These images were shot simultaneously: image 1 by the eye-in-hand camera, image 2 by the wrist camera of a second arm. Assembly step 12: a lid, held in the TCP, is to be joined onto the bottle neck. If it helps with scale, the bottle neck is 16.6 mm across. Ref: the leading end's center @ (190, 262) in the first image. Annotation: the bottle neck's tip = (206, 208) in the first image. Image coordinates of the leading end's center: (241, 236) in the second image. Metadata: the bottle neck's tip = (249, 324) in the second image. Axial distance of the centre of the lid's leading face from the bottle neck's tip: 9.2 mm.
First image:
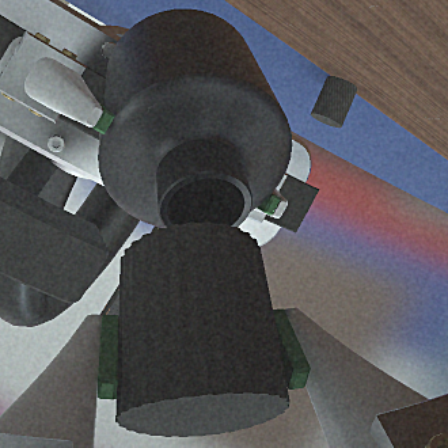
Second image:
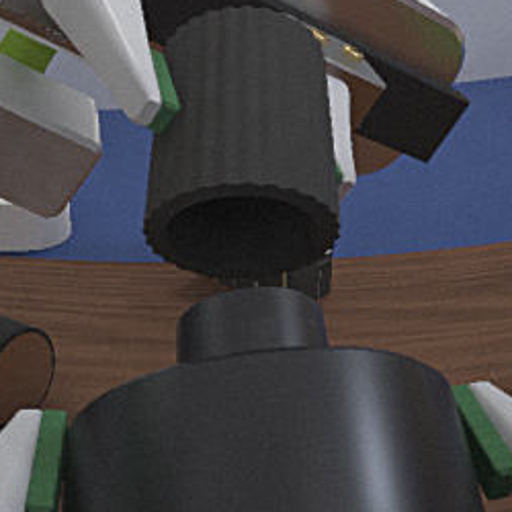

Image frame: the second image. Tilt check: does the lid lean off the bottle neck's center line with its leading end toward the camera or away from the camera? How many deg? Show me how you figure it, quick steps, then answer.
Leading end at (241, 236)
20 mm back along its center line: (242, 106)
If it were straight, that would be at (227, 122)
The difference has a component of 14.6 px toward the camera
At about 5.39 px/mm, that's 14.6 / 5.39 = 2.7 mm
Its back end leans asin(2.7 / 20) = 8° that way, so its leading end points away from the camera
Final answer: away, 8 degrees

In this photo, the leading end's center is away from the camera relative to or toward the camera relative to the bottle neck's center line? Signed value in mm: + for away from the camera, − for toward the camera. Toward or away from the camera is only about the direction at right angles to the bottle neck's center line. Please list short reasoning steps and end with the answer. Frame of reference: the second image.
The second image: leading end at (241, 236), bottle neck at (249, 324)
The first image: leading end at (190, 262), bottle neck at (206, 208)
Let g be the gap along the axis, d the offset away from the second image's camera, and s the offset to the right in the second image
s ≈ 0.3 mm
In the second image it looks 10.6 mm out along the axis: 0.85 g - 0.52 d = 10.6
In the first image it looks -4.1 mm across the axis (right is positive): 0.81 d + 0.59 s = -4.1
Solving: g = 9.2 mm, d = -5.3 mm
Final answer: -5.3

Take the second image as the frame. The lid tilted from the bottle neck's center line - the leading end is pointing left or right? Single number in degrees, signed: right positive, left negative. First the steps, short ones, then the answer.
Leading end at (241, 236)
20 mm back along its center line: (242, 106)
If it were straight, that would be at (227, 122)
The difference has a component of 16.8 px right
At about 7.48 px/mm, that's 16.8 / 7.48 = 2.2 mm
Its back end leans asin(2.2 / 20) = 6° that way, so its leading end points left
Final answer: -6
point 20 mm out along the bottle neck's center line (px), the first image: (222, 294)
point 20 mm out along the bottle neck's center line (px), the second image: (234, 197)
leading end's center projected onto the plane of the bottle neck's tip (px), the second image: (249, 300)
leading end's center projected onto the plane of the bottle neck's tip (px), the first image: (186, 226)
